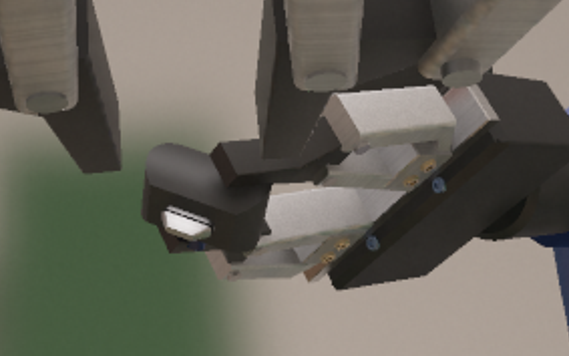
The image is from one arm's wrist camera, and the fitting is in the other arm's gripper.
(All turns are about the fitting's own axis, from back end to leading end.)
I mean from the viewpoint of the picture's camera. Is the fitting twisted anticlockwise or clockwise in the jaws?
anticlockwise

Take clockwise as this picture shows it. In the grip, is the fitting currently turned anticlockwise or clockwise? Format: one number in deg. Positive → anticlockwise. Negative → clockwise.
24

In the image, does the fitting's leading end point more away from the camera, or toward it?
toward

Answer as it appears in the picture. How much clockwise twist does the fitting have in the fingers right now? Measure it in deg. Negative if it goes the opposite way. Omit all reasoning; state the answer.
-24

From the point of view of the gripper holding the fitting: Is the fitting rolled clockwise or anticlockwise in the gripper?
clockwise
